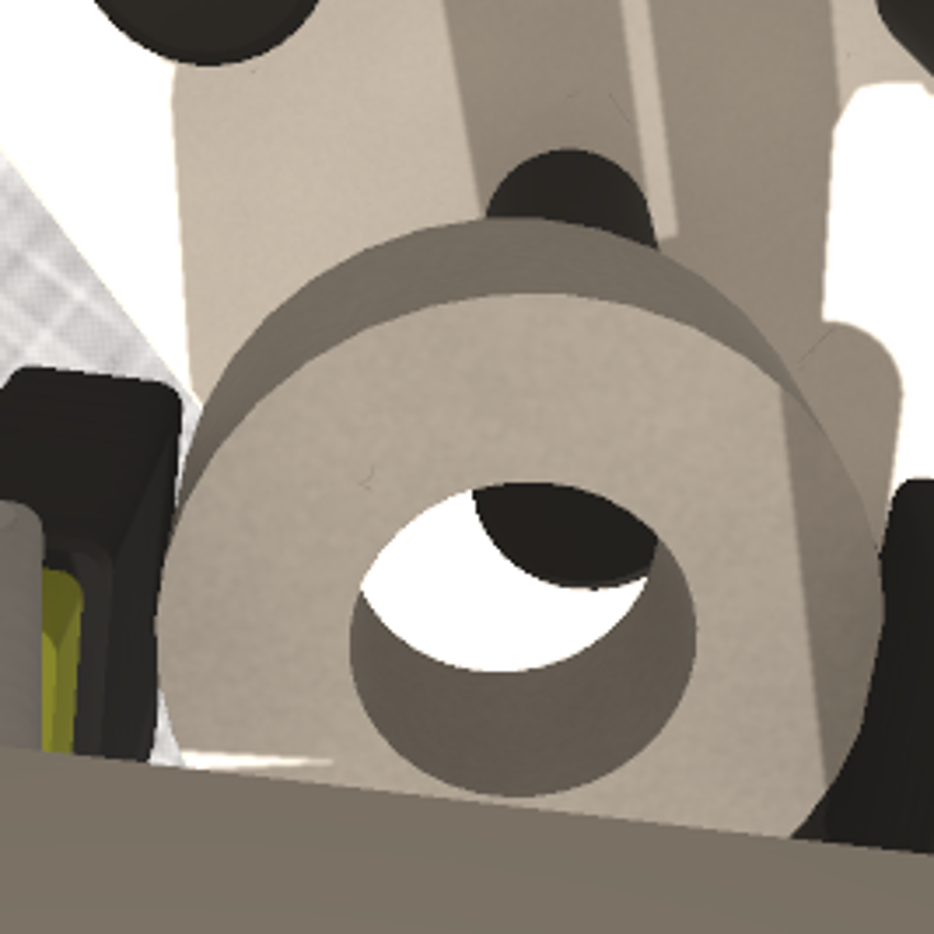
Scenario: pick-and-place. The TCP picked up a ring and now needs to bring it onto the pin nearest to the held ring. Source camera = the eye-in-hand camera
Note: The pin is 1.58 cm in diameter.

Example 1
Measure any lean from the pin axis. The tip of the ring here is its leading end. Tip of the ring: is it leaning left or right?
Left.
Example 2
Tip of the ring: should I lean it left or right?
Right.
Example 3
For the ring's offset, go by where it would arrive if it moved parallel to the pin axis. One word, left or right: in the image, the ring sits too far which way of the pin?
left
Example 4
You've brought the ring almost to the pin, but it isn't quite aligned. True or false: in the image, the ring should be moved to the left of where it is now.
False
